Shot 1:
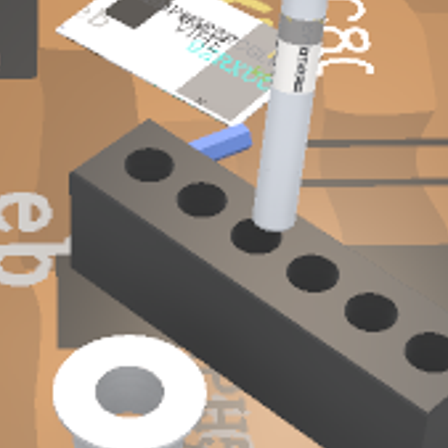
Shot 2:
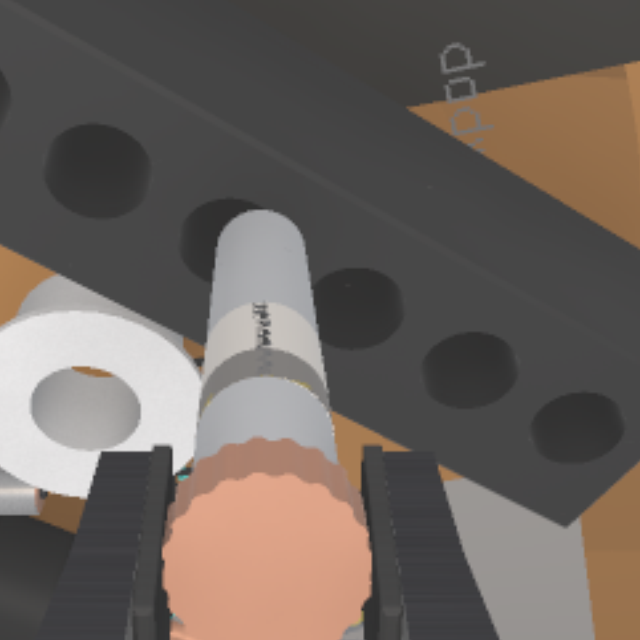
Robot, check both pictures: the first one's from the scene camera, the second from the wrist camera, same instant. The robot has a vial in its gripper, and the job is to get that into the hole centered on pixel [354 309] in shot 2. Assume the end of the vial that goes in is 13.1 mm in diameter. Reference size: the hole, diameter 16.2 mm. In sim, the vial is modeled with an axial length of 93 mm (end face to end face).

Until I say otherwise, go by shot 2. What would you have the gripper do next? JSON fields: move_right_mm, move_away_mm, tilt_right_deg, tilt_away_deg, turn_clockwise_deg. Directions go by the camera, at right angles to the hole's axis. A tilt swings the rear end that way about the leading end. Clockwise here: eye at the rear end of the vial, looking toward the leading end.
{"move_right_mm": 14.0, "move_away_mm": 15.2, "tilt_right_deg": -2, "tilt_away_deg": 18, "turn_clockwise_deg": 0}
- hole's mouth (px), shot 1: [312, 273]
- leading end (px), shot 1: [273, 222]
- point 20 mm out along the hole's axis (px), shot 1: [318, 227]
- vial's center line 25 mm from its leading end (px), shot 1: [283, 149]
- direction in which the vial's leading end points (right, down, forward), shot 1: [-0.06, 0.85, 0.53]
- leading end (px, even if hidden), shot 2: [260, 251]
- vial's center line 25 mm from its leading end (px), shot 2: [261, 301]
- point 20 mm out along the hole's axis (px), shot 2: [362, 391]
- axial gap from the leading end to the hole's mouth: 4.9 mm
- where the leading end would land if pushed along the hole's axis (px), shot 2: [261, 233]
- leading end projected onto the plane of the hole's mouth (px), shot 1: [272, 234]
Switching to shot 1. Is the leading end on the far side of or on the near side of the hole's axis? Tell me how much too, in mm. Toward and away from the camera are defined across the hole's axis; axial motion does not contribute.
15.4 mm to the far side
